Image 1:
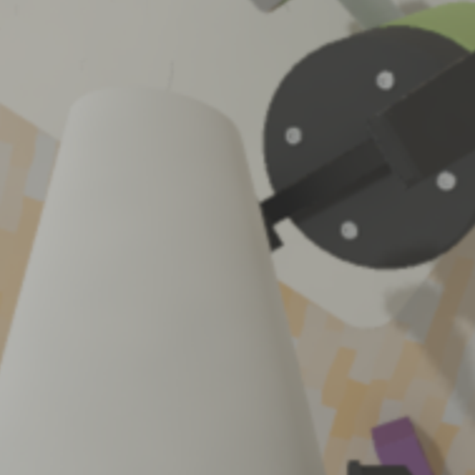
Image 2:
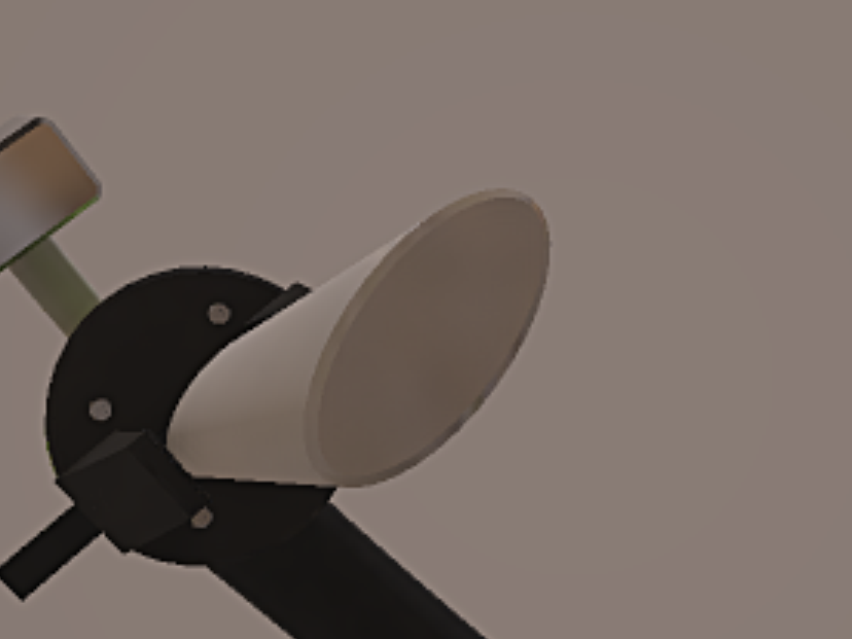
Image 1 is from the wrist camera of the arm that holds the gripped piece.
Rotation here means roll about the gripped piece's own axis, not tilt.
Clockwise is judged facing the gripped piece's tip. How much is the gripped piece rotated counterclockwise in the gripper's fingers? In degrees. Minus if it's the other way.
11
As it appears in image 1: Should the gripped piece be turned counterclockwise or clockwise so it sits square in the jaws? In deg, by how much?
11° counterclockwise
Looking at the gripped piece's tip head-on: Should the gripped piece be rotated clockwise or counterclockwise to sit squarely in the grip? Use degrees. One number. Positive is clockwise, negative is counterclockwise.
11
